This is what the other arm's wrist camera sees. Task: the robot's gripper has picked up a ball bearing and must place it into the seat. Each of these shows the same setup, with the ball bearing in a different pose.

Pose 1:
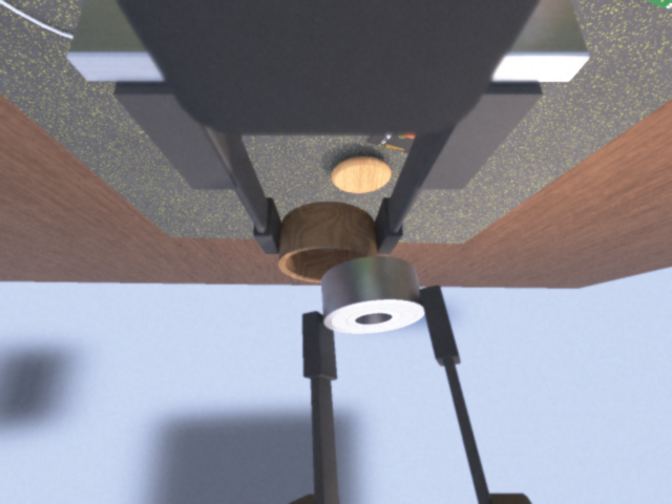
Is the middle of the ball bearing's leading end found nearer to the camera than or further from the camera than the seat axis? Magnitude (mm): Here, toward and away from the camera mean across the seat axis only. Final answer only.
10.9 mm nearer

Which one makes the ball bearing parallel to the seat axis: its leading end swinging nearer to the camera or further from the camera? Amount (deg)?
6 deg nearer

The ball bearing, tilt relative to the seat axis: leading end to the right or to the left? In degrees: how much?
4 deg left

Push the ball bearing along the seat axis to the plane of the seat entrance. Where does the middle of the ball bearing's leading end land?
x=366, y=257

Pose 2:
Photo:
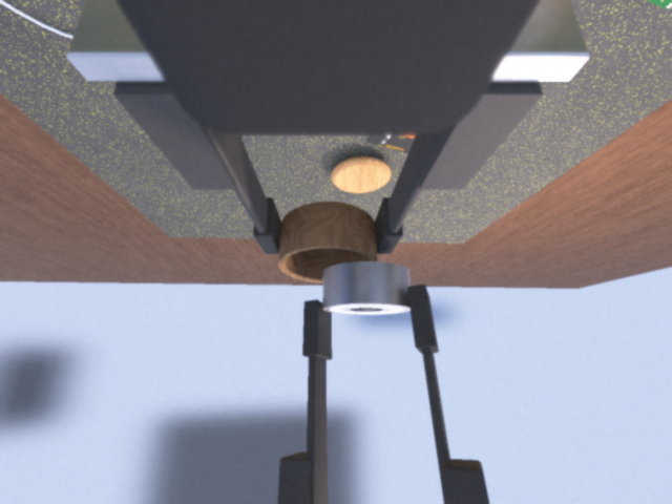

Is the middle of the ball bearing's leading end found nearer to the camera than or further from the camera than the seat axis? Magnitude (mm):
2.5 mm further

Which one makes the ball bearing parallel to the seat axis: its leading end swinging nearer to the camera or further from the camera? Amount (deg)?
7 deg further

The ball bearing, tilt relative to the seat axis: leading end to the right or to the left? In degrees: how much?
2 deg right

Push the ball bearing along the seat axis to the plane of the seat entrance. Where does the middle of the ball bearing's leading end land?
x=365, y=267

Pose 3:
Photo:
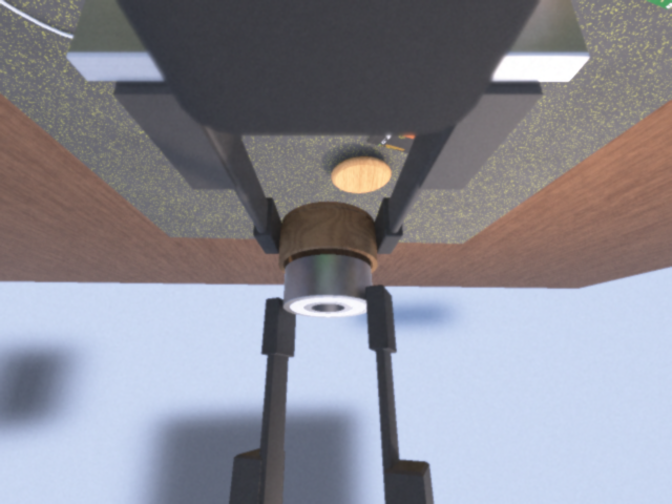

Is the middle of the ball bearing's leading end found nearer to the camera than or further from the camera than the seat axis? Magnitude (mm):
0.1 mm further

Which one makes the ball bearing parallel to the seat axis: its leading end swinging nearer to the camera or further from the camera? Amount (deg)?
0 deg

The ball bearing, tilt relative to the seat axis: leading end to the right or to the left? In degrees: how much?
0 deg

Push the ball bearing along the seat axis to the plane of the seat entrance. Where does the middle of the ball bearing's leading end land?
x=328, y=267

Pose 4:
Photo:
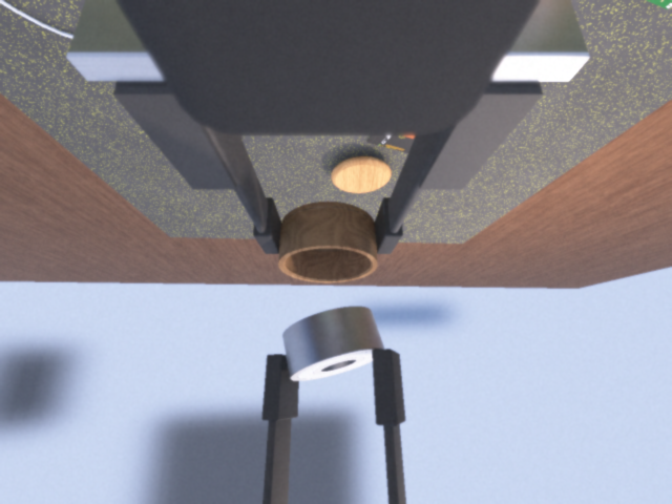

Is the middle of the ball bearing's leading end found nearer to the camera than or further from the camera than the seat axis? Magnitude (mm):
0.1 mm nearer

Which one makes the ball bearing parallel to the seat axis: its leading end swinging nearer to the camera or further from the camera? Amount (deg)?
6 deg nearer

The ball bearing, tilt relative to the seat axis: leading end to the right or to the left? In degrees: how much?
15 deg left

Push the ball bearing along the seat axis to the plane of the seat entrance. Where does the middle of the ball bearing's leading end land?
x=327, y=267

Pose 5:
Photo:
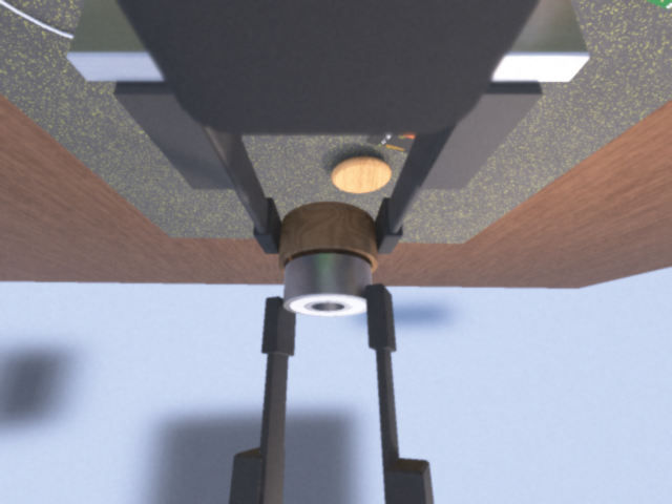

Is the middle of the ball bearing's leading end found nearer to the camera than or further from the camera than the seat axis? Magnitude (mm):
0.0 mm

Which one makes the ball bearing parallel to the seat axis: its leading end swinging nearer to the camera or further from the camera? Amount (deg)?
0 deg

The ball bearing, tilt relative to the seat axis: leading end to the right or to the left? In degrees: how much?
0 deg

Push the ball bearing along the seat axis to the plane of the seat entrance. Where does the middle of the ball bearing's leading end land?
x=328, y=267

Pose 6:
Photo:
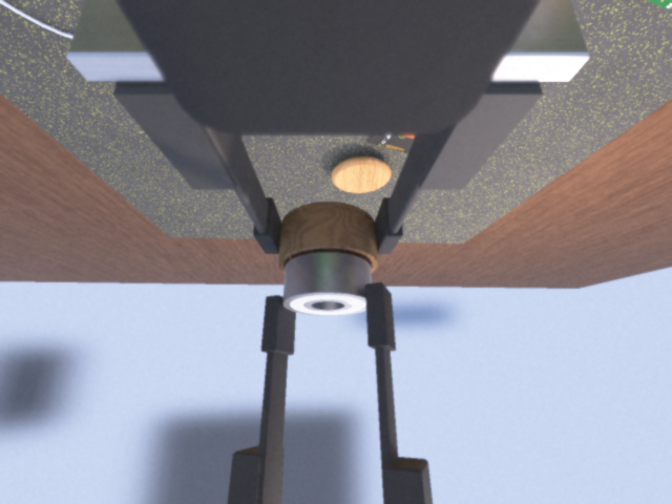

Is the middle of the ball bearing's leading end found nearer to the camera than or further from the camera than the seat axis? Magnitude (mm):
0.1 mm further

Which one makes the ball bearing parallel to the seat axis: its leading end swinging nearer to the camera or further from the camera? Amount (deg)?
0 deg

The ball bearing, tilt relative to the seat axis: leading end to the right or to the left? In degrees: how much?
0 deg

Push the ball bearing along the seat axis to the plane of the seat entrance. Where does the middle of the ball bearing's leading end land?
x=328, y=267

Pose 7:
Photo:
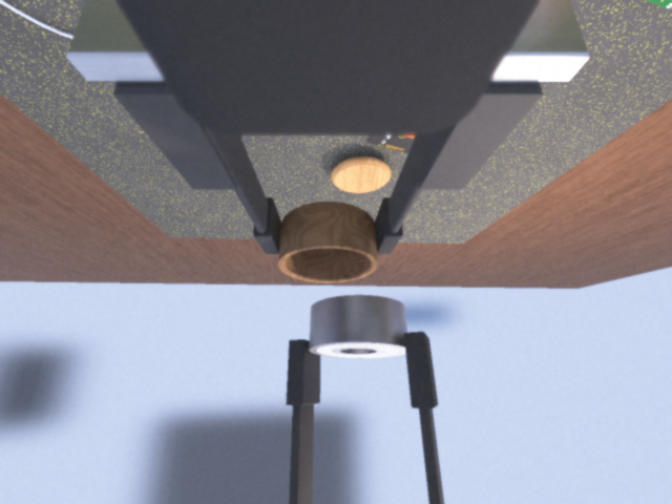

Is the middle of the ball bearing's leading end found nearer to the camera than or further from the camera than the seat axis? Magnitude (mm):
4.8 mm nearer

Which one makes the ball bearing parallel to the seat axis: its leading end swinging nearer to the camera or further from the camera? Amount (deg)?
2 deg nearer

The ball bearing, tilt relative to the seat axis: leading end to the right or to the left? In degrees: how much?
1 deg right

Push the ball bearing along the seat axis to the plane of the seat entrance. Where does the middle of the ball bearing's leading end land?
x=355, y=263

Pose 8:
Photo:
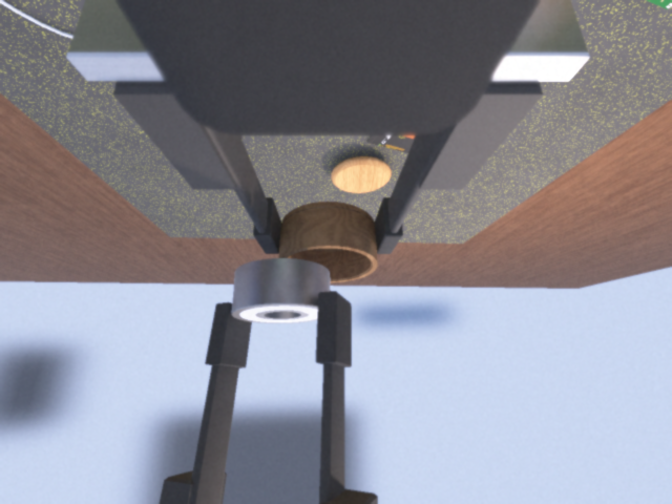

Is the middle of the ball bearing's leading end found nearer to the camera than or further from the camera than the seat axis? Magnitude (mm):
9.7 mm nearer

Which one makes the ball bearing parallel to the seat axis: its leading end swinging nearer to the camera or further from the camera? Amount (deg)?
2 deg further

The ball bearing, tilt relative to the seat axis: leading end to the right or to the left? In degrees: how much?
2 deg left

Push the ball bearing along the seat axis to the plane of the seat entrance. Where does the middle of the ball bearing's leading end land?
x=284, y=258
